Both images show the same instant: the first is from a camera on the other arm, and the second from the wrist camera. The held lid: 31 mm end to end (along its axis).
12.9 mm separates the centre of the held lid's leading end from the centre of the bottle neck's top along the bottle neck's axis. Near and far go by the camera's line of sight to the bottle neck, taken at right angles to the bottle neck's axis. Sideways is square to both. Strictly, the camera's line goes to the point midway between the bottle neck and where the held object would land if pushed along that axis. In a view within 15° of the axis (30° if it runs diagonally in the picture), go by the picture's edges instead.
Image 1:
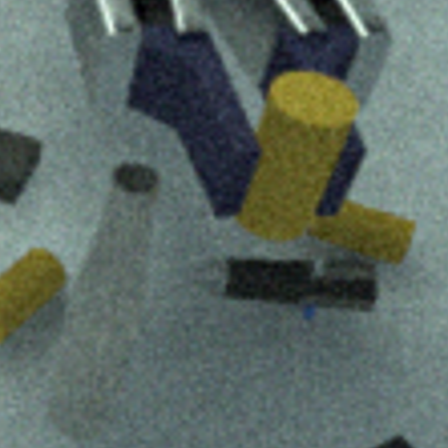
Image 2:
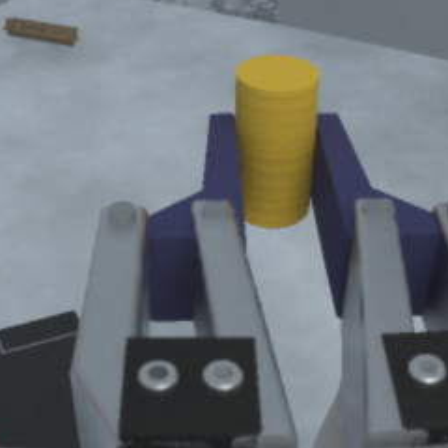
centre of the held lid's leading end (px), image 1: [269, 214]
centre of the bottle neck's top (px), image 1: [135, 178]
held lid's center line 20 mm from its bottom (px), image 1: [296, 142]
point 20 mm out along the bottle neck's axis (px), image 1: [151, 112]
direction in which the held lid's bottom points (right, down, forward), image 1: [-0.06, 0.71, 0.70]
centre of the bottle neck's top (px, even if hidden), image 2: [380, 330]
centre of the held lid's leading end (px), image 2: [271, 206]
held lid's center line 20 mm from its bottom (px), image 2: [275, 123]
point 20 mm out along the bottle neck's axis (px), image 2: [396, 251]
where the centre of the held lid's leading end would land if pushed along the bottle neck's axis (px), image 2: [267, 254]
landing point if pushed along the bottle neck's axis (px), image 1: [253, 255]
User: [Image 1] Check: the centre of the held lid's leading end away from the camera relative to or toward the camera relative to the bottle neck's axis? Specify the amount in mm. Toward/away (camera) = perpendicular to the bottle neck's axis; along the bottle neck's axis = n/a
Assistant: toward, 13.6 mm
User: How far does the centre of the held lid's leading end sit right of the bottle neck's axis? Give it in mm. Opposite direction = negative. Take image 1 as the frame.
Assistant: 29.6
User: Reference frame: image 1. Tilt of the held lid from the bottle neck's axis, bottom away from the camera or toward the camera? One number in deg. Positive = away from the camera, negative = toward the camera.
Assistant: -0.4
